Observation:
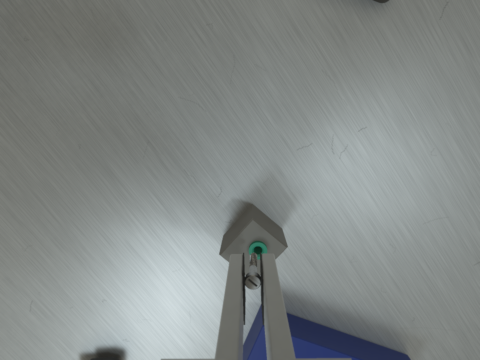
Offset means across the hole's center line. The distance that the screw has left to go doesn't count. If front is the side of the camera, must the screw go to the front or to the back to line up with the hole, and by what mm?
To the back, 3.3 mm.

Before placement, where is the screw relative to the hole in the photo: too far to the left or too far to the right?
It's too far to the left.

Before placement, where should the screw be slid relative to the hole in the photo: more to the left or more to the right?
It should be slid more to the right.

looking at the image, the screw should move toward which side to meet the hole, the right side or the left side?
the right side
